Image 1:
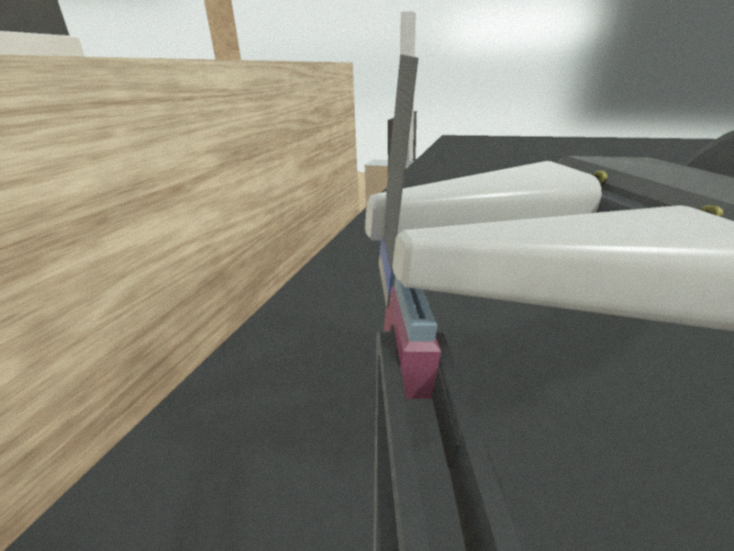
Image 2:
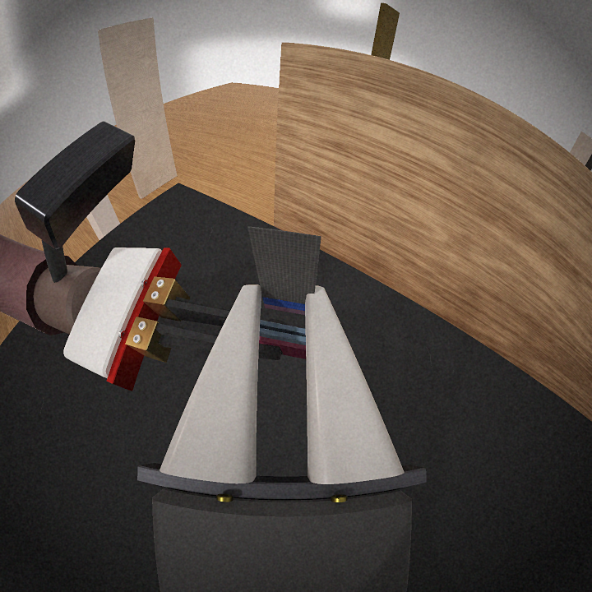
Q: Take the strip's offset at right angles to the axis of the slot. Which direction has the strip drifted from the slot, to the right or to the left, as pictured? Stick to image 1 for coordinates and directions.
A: It has drifted to the left.
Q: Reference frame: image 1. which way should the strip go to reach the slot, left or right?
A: right
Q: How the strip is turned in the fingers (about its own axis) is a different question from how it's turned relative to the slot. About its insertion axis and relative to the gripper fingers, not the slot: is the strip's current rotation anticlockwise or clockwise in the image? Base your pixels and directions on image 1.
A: clockwise
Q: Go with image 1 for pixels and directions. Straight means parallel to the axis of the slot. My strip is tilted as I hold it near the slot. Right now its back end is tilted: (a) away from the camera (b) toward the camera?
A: b
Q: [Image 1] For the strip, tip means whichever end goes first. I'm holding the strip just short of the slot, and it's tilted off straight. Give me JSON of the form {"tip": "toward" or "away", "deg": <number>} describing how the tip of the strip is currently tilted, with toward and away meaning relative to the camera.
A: {"tip": "away", "deg": 3}
